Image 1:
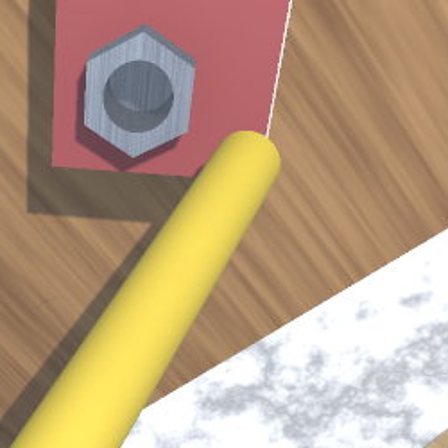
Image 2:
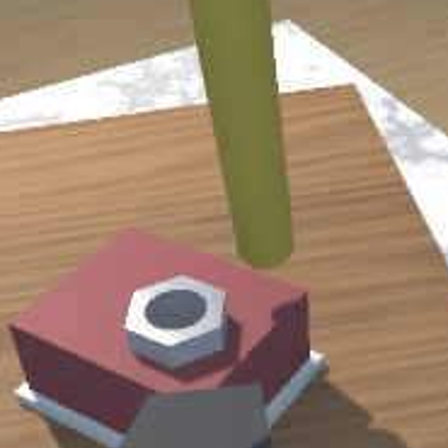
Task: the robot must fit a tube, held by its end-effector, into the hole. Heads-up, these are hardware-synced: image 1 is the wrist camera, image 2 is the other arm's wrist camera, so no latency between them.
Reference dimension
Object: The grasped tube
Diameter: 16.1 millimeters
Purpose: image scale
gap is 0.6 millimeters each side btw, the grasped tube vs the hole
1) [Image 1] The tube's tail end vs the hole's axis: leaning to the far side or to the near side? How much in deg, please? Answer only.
8.2° to the far side
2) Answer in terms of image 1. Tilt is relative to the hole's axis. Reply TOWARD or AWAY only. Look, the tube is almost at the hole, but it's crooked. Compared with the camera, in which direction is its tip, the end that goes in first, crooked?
TOWARD
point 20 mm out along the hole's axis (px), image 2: (166, 249)
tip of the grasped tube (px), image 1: (247, 162)
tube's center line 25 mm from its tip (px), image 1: (213, 215)
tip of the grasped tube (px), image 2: (265, 245)
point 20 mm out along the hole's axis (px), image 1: (131, 124)
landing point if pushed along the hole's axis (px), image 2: (266, 266)
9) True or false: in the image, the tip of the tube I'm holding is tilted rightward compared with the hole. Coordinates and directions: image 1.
True
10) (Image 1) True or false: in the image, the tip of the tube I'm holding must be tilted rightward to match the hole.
False
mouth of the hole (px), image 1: (137, 97)
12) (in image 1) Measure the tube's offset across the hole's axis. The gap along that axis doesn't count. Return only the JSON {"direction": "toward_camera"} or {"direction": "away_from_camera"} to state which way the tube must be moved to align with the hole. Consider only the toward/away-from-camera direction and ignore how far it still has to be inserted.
{"direction": "toward_camera"}
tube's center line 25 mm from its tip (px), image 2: (256, 188)
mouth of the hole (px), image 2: (175, 309)
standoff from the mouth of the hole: 7 mm
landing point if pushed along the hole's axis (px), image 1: (246, 151)
